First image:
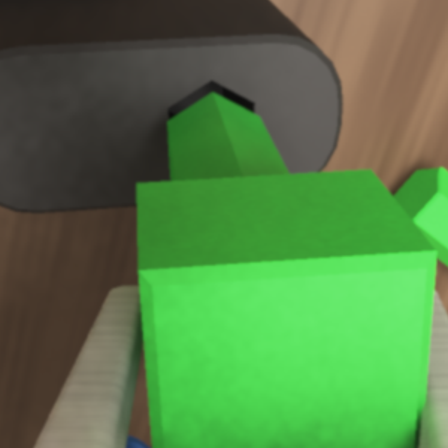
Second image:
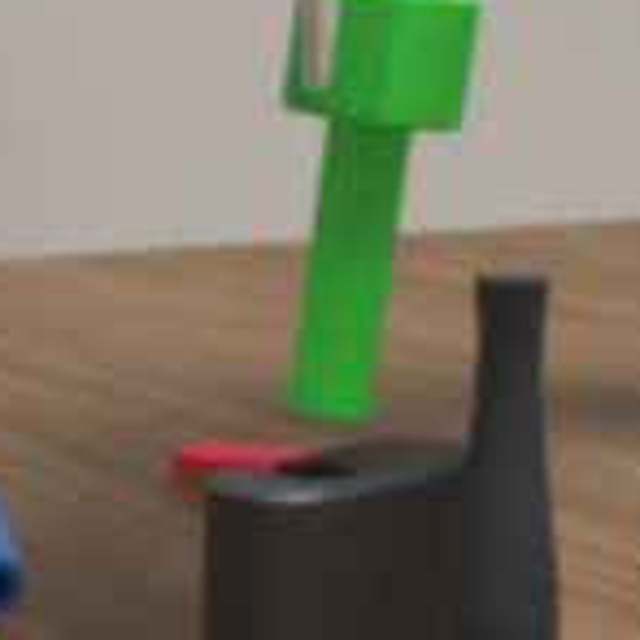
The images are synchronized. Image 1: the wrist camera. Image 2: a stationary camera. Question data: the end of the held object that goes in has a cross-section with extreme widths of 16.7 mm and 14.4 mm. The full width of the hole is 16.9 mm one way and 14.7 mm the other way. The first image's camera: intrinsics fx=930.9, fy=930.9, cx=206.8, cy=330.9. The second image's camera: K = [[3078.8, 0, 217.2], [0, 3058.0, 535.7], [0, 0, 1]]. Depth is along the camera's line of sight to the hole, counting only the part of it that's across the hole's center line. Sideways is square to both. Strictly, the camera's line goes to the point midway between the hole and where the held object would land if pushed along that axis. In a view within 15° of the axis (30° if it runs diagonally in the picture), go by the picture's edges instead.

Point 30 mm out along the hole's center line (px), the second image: (318, 311)
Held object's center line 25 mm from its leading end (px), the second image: (347, 280)
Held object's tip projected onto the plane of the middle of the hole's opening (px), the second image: (326, 471)
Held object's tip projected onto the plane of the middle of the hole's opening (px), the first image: (203, 122)
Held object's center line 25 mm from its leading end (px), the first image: (229, 193)
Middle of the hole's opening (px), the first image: (211, 129)
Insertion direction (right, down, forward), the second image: [-0.01, 0.98, 0.22]
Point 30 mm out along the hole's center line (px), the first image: (247, 199)
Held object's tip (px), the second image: (327, 413)
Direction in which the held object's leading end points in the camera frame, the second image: [-0.14, 0.97, 0.21]
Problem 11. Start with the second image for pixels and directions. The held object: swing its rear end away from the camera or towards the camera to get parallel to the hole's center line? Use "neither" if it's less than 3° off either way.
neither
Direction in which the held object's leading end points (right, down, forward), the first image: [-0.07, -0.44, 0.89]
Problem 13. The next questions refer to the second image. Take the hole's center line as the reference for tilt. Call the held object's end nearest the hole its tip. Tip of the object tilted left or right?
Left
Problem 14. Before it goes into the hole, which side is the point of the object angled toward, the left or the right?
It's angled toward the left.
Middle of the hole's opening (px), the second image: (315, 471)
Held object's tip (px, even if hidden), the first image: (214, 144)
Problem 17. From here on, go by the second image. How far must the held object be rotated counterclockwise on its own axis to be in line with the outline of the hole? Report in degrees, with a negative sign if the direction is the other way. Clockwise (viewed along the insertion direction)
-1
